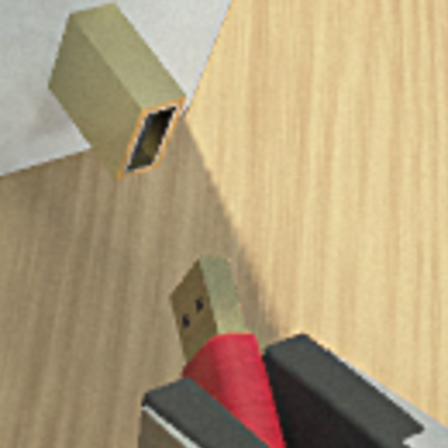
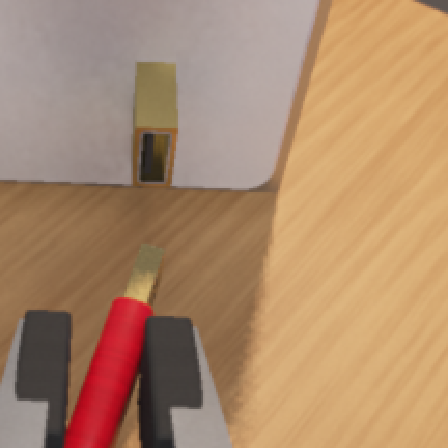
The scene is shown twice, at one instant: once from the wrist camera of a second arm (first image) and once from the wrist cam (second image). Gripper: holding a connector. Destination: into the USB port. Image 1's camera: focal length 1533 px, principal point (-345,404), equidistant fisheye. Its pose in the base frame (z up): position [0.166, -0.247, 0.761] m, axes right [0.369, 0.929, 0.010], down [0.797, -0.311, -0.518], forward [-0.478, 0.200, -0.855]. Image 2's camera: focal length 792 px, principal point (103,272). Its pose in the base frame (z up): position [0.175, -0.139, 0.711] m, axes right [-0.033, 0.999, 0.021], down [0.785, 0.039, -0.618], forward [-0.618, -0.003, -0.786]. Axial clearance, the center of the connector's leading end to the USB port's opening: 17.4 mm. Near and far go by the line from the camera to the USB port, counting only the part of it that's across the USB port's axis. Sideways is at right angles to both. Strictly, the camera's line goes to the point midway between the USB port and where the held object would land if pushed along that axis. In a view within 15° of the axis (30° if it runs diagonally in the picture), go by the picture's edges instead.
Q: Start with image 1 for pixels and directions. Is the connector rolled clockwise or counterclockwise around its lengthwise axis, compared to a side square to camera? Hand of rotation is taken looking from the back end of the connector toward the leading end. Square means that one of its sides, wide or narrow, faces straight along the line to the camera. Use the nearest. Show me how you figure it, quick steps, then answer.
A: Across its leading end, its midline runs from (183,276) to (211,274)
Square to the camera, that would run from (182,279) to (212,271)
So it's rolled about 28° clockwise
=> clockwise
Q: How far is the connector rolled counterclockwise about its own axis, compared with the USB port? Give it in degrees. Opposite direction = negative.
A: -1
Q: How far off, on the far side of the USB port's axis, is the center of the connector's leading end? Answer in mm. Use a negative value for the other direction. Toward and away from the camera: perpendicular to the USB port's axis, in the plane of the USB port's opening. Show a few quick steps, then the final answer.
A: Image 1: leading end at (197,275), USB port at (150,139)
Image 2: leading end at (151,262), USB port at (154,158)
Let g be the gap along the axis, d the offset away from image 1's camera, and s the offset to the right in image 1
s ≈ -5.7 mm
In image 1 it looks 19.1 mm out along the axis: 0.89 g + 0.46 d + 0.01 s = 19.1
In image 2 it looks -0.6 mm across the axis (right is positive): 0.52 d + 0.85 s = -0.6
Solving: g = 17.3 mm, d = 8.2 mm
=> 8.2
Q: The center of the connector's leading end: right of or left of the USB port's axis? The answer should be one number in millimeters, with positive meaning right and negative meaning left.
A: -5.7
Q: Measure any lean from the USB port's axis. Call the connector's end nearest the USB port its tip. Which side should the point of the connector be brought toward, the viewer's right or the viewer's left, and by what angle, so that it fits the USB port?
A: The viewer's left, 18°
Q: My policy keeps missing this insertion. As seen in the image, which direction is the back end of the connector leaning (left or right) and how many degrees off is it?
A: Left, 18 degrees
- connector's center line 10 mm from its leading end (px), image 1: (214,340)
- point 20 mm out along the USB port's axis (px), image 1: (227,247)
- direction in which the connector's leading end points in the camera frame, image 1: [-0.10, -0.92, 0.38]
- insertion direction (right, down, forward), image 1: [-0.37, -0.80, 0.48]
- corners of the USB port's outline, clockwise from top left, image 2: (142,133), (169,134), (164,182), (139,181)
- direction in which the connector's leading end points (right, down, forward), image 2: [0.31, -0.83, 0.47]
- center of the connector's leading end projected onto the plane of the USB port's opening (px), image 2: (151,194)
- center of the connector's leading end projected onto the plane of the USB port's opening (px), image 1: (133,183)
